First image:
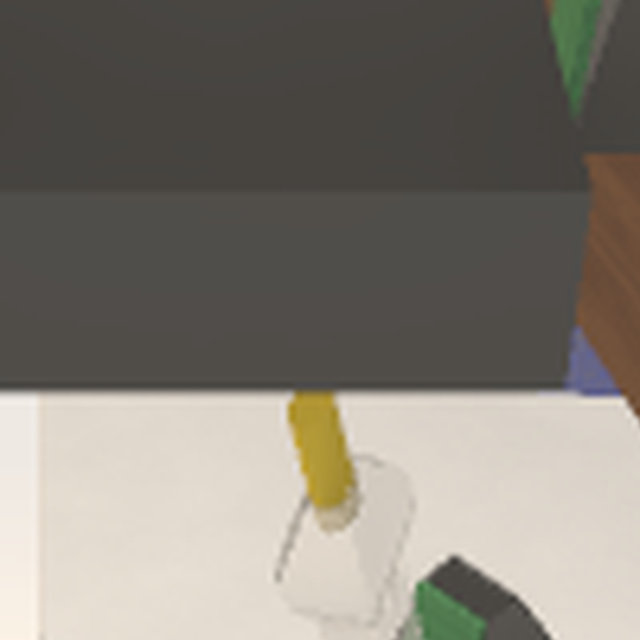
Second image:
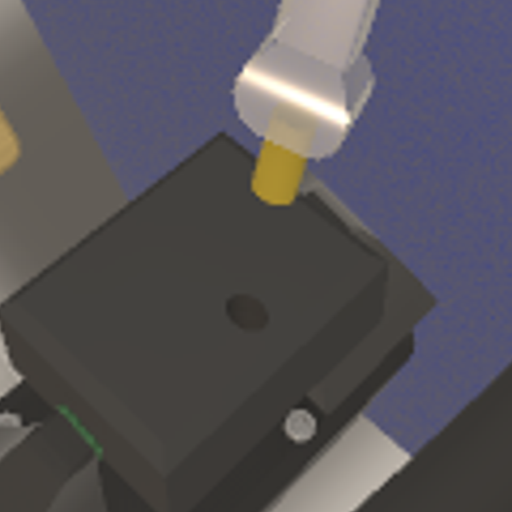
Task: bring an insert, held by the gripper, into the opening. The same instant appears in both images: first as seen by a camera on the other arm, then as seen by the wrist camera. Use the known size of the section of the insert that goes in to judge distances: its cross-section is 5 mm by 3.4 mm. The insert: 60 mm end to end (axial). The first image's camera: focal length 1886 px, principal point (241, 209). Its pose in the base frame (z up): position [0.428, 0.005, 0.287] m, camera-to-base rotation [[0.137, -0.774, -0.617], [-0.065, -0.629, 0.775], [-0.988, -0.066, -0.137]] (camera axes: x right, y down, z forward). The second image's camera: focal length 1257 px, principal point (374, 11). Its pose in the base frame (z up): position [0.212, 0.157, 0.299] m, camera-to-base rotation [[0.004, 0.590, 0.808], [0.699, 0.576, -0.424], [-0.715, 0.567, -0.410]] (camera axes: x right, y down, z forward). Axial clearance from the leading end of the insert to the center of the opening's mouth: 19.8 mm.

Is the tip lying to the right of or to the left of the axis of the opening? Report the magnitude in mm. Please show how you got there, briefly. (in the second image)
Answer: Tip at (272, 192), opening at (247, 312)
Gap along the axis ≈ 19.8 mm
Pushed straight in, it lands at (272, 289)
Its miss has a component of 25.7 px right
Scale that way ≈ 8.51 px/mm
Offset = 25.7 / 8.51 = 3.0 mm
Answer: 3.0 mm right

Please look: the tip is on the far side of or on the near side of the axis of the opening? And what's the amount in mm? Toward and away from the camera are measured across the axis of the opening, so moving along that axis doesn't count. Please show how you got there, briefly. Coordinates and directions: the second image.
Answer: The second image: tip at (272, 192), opening at (247, 312)
The first image: tip at (310, 404), opening at (253, 185)
Let g be the gap along the axis, d the offset away from the second image's camera, and s the offset to the right in the second image
s ≈ 3.0 mm
In the second image it looks 12.5 mm out along the axis: 0.5 g + 0.87 d - 0.02 s = 12.5
In the first image it looks 16.1 mm out along the axis: 0.81 g + 0.41 d - 0.41 s = 16.1
Solving: g = 19.9 mm, d = 3.0 mm
Answer: 3.0 mm to the far side

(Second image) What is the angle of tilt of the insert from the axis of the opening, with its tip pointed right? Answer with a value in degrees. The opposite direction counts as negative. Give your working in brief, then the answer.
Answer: Tip at (272, 192)
20 mm back along its center line: (313, 58)
If it were straight, that would be at (273, 71)
The difference has a component of 40.5 px right
At about 10.34 px/mm, that's 40.5 / 10.34 = 3.9 mm
Its tail end leans asin(3.9 / 20) = 11° that way, so its tip points left
Answer: -11

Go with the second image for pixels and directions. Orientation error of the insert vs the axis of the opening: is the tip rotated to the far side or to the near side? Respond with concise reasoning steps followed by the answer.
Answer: Tip at (272, 192)
20 mm back along its center line: (313, 58)
If it were straight, that would be at (273, 71)
The difference has a component of 15.1 px to the far side
At about 7.82 px/mm, that's 15.1 / 7.82 = 1.9 mm
Its tail end leans asin(1.9 / 20) = 5° that way, so its tip points to the near side
Answer: Near side

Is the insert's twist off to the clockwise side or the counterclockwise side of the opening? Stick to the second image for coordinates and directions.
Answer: counterclockwise

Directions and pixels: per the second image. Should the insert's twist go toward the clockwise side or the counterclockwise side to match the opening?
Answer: clockwise
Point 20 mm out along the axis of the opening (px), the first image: (252, 405)
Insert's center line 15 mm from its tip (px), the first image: (345, 534)
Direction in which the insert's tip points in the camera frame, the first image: [-0.21, -0.74, -0.64]
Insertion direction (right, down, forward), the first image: [0.00, -0.80, -0.59]
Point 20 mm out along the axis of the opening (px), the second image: (244, 215)
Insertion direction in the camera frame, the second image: [-0.06, 0.69, 0.73]
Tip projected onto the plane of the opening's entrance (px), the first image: (316, 186)

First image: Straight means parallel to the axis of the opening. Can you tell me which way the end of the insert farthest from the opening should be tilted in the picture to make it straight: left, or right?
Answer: Left

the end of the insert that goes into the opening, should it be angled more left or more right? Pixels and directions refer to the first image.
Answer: right
